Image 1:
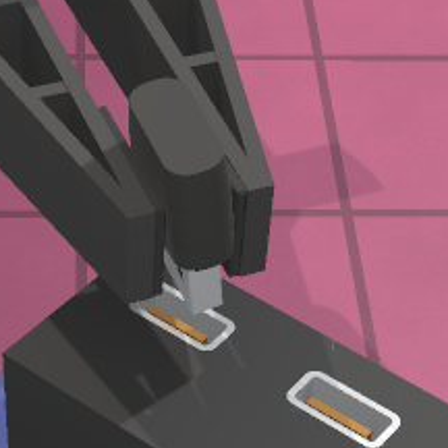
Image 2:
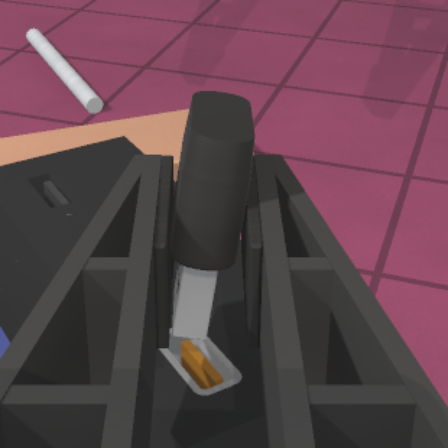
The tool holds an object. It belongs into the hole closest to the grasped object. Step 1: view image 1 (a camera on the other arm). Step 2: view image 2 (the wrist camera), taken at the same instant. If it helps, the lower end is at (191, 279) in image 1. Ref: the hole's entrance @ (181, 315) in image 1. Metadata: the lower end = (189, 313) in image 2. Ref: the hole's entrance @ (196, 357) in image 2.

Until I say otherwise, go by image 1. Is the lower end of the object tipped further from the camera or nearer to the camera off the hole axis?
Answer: Further
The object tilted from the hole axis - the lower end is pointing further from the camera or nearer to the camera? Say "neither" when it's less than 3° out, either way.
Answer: Further
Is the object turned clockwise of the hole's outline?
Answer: Yes.
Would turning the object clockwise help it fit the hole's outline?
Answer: No.
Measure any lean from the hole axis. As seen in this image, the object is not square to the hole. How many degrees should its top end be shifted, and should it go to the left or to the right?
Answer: 6 degrees, to the right
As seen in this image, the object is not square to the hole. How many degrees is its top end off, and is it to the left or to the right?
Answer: 6 degrees, to the left
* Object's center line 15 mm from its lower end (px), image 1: (183, 204)
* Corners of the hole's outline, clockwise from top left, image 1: (134, 305), (157, 285), (229, 326), (206, 347)
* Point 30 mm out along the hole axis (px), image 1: (190, 144)
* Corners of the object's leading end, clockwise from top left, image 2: (174, 288), (205, 292), (206, 341), (171, 337)
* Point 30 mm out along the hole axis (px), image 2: (195, 166)
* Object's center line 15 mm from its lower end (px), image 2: (205, 215)
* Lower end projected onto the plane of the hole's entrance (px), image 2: (189, 355)
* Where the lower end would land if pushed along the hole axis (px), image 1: (188, 316)
